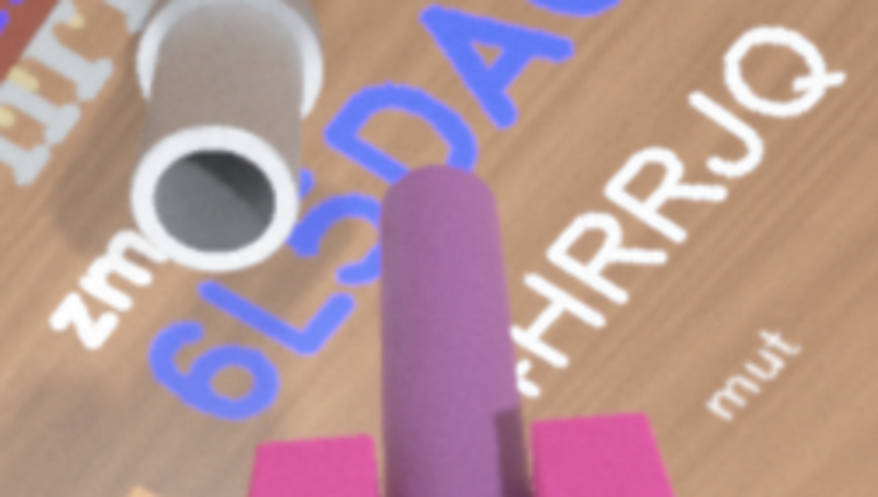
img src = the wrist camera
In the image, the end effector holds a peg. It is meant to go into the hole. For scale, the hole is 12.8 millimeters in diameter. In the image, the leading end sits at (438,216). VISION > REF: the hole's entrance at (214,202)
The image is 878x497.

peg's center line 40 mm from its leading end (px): (455,460)
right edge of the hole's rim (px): (276,203)
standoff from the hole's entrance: 0.19 cm
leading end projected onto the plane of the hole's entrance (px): (437,207)
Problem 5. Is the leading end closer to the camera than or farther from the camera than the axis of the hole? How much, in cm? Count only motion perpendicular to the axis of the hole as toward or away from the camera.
farther, 0.01 cm
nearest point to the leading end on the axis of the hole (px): (213,211)
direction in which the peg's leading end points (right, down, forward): [-0.05, -0.52, 0.86]
